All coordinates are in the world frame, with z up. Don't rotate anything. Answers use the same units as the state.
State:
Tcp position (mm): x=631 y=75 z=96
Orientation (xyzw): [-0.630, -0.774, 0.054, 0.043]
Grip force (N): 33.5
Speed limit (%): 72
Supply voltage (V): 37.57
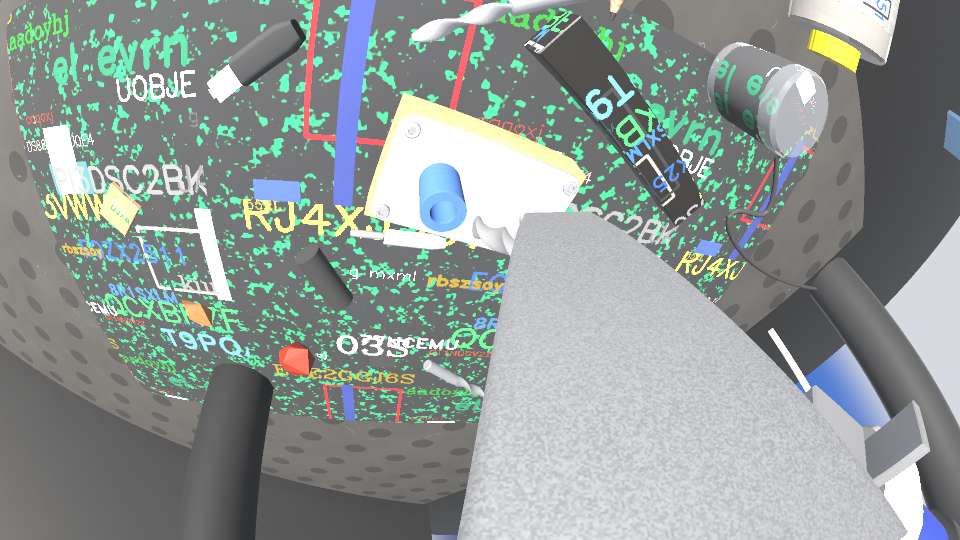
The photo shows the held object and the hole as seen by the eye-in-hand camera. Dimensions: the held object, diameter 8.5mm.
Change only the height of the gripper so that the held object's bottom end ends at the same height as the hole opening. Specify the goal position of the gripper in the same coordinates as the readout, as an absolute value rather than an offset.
x=631 y=75 z=92

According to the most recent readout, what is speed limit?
72%
